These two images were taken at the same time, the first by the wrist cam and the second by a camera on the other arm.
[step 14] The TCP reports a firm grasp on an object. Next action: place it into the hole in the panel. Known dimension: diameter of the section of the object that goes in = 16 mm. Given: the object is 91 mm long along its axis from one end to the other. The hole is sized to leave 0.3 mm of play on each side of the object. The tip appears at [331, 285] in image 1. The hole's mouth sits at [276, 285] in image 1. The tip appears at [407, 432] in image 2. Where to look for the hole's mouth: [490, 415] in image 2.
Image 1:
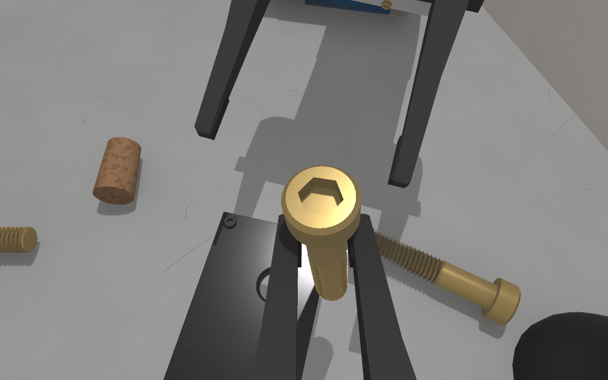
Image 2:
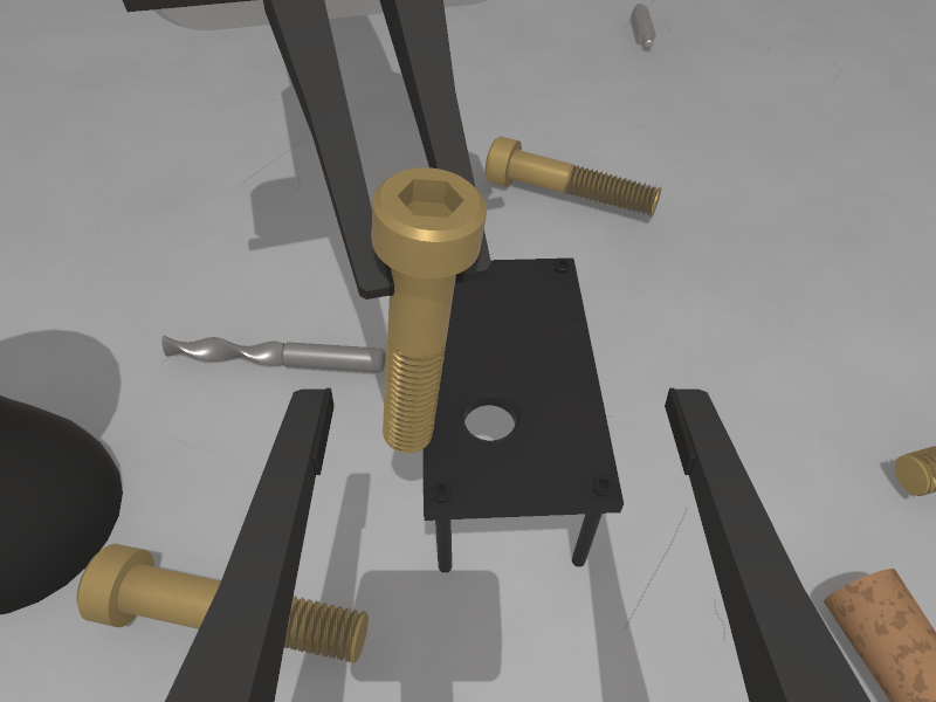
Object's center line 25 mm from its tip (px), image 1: [329, 268]
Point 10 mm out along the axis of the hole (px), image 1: [275, 278]
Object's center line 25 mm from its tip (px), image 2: [412, 383]
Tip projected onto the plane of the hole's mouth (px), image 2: [407, 434]
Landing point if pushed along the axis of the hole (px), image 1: [331, 285]
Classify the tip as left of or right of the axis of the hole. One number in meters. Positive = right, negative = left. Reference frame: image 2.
-0.0261
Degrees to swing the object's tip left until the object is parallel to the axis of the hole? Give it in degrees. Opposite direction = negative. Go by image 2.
-7
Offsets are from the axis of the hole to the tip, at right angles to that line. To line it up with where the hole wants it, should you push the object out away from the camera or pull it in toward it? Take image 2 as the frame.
Push out
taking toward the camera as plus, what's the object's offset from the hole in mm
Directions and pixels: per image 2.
+6.2 mm
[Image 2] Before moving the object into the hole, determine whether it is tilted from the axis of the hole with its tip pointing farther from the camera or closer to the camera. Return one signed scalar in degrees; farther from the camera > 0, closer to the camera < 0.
-1
